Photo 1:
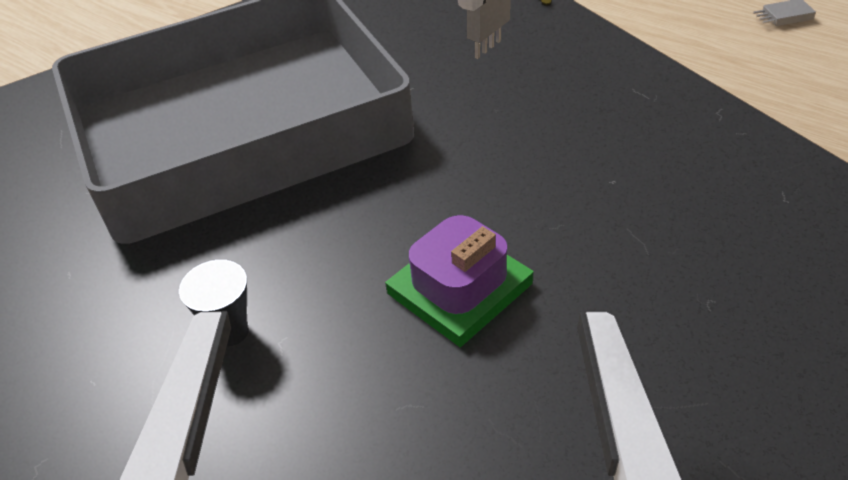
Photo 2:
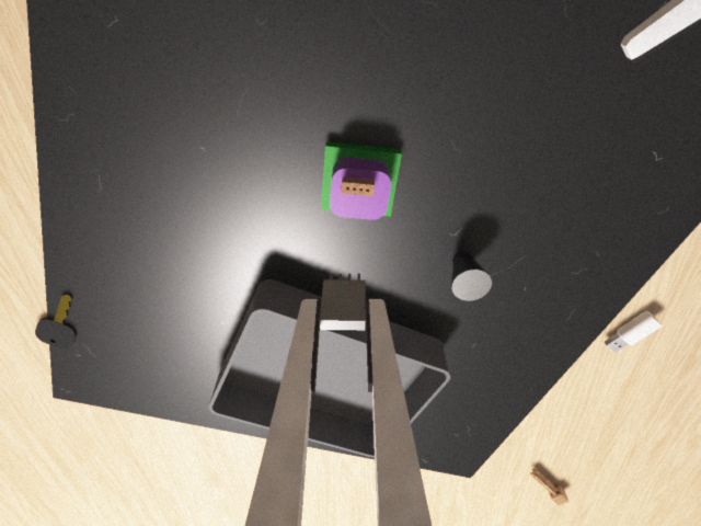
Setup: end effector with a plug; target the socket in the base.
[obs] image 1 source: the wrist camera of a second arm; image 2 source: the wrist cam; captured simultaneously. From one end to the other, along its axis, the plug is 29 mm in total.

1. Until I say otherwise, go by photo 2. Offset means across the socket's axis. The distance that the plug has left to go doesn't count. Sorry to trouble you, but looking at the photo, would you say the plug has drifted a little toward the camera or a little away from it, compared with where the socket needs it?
toward
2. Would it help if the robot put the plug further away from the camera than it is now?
Yes
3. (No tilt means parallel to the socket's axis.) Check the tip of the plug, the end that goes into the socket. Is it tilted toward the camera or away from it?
Away from it
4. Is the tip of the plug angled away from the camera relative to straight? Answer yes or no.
yes
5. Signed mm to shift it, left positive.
-5.9 mm
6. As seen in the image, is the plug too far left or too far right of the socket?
Too far left
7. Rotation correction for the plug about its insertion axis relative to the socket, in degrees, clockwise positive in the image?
+6.0
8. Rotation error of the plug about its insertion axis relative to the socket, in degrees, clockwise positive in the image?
-6.0
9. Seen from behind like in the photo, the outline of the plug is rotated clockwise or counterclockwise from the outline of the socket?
counterclockwise
